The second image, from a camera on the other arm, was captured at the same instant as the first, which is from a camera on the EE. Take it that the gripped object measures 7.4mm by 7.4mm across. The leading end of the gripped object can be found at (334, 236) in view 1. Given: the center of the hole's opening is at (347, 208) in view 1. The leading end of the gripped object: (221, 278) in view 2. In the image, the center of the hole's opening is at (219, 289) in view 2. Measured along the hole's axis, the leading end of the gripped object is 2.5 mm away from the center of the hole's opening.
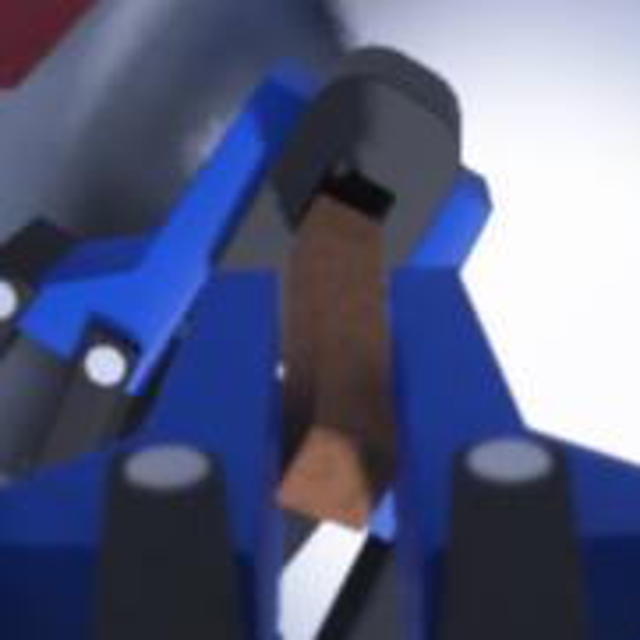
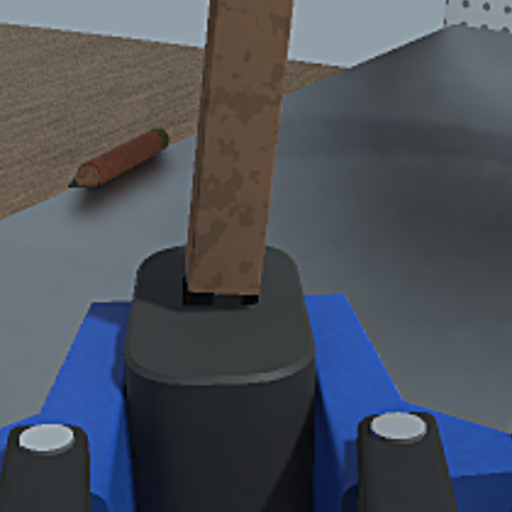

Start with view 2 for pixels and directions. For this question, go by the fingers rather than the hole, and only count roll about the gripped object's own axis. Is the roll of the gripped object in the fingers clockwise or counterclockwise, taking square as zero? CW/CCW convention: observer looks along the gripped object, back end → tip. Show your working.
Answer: Across its tip, its midline runs from (186, 276) to (255, 280)
Square in the fingers, that would run from (191, 283) to (250, 273)
So it's rolled about 27° clockwise
So: Clockwise

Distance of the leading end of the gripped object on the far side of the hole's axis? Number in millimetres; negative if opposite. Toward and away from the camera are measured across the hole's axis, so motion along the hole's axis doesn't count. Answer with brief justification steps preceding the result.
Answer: View 2: tip at (221, 278), hole at (219, 289)
View 1: tip at (334, 236), hole at (347, 208)
Let g be the gap along the axis, d the offset away from view 2's camera, and s the offset to the right in view 2
s ≈ 0.2 mm
In view 2 it looks 1.2 mm out along the axis: 0.92 g + 0.4 d = 1.2
In view 1 it looks 3.4 mm out along the axis: 0.25 g - 0.94 d + 0.22 s = 3.4
Solving: g = 2.6 mm, d = -2.9 mm
So: -2.9

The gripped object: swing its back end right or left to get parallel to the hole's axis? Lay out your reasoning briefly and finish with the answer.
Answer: Tip at (221, 278)
20 mm back along its center line: (240, 96)
If it were straight, that would be at (215, 94)
The difference has a component of 24.8 px right
At about 9.96 px/mm, that's 24.8 / 9.96 = 2.5 mm
Its back end leans asin(2.5 / 20) = 7° that way, so its tip points left
So: Left

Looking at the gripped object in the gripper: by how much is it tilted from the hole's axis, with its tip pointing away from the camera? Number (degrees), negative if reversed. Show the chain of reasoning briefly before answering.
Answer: If it were straight, the gripped object would be seen about 67° from end-on
It's seen about 66° from end-on
Its back end leans 67 - 66 = 1° closer to the camera, so its tip points farther from the camera
So: 1

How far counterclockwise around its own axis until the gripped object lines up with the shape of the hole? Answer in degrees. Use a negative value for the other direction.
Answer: -4

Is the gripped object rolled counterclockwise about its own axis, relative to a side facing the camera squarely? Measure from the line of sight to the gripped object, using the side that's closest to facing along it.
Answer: Yes
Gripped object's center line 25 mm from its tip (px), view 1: (335, 327)
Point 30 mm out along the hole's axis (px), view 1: (322, 287)
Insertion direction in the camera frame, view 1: [0.08, -0.14, 0.99]
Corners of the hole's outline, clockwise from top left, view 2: (181, 276), (256, 273), (259, 304), (180, 306)
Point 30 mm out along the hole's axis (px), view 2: (210, 17)
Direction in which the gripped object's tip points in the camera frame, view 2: [-0.10, 0.94, 0.33]
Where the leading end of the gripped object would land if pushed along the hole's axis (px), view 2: (221, 300)
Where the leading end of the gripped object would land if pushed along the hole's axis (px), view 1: (335, 230)
